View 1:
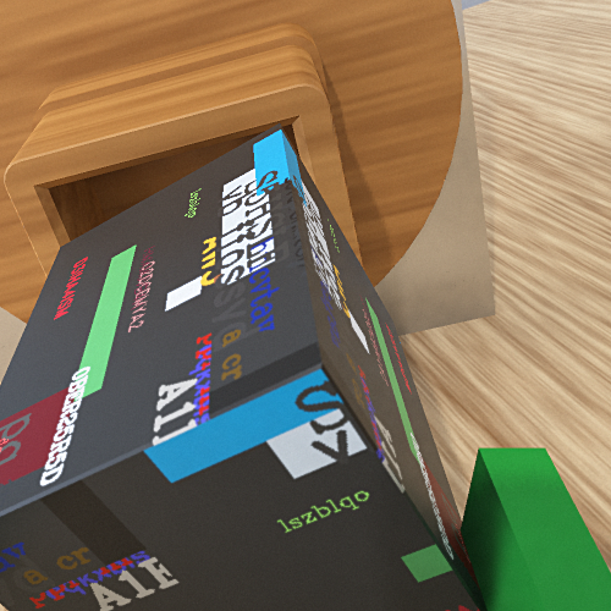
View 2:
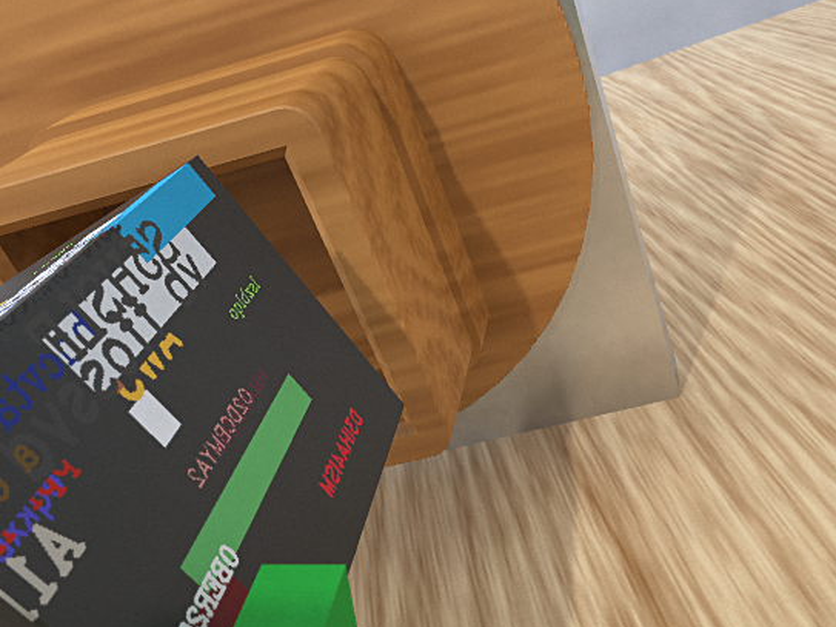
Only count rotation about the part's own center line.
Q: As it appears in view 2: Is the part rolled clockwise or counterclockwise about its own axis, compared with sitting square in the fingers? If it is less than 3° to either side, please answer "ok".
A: counterclockwise
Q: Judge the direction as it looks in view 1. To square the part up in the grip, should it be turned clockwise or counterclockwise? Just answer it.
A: clockwise
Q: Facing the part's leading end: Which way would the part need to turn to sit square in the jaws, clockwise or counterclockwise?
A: counterclockwise
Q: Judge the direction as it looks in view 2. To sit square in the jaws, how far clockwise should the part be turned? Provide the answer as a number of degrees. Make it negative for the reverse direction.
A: +31
